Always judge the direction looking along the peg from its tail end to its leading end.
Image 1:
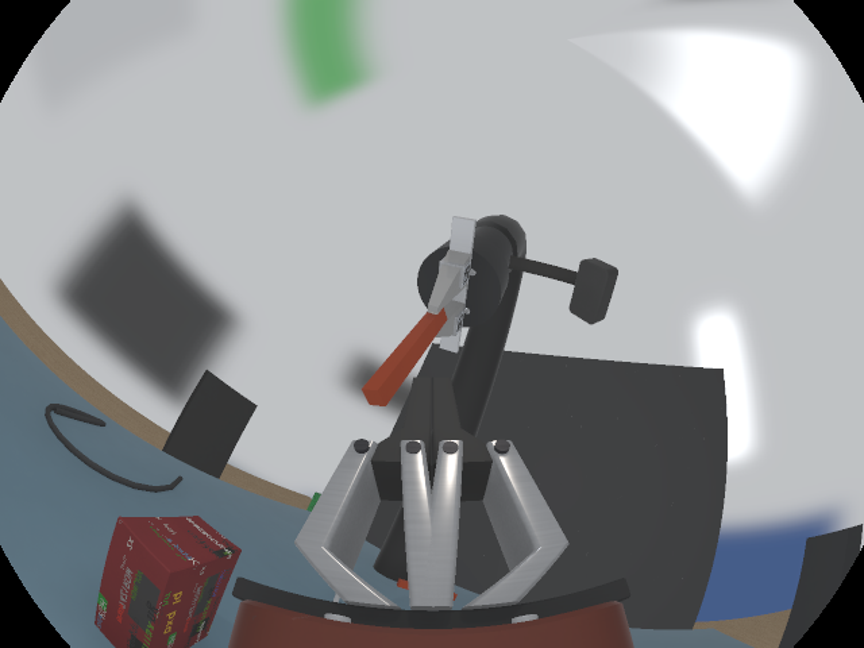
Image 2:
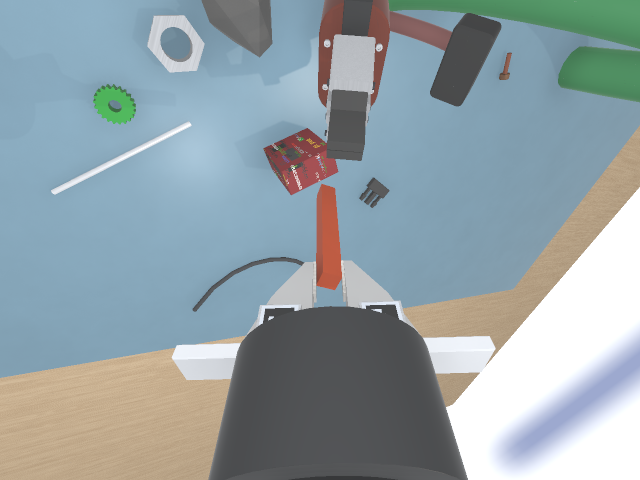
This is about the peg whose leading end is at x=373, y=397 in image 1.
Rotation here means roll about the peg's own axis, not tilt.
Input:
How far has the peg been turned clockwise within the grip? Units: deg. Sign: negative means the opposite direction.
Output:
22
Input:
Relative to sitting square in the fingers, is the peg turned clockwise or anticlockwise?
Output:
clockwise
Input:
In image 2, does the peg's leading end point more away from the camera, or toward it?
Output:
away
